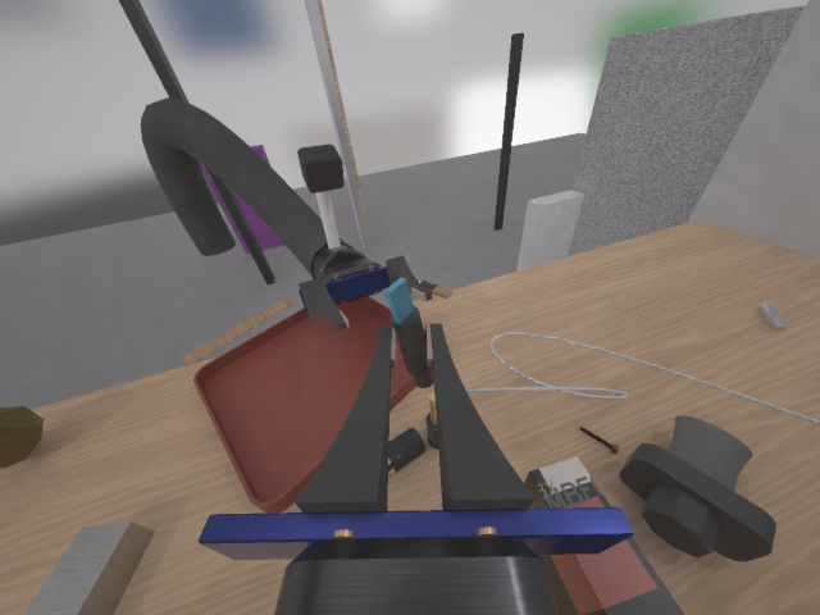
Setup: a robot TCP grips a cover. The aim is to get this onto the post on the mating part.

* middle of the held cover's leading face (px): (424, 379)
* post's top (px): (434, 396)
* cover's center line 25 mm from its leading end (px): (415, 350)
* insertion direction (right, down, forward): [0.10, 0.77, 0.63]
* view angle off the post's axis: 33°
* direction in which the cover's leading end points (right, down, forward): [0.22, 0.75, 0.63]
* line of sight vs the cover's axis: 37°
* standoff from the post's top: 28.8 mm
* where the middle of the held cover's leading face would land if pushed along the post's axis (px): (428, 407)

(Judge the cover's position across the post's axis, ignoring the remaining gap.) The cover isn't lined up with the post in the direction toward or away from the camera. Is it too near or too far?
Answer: Too near

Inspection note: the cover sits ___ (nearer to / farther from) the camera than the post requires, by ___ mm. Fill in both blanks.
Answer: Nearer to, 7.3 mm

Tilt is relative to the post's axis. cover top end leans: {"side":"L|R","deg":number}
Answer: {"side":"L","deg":7}
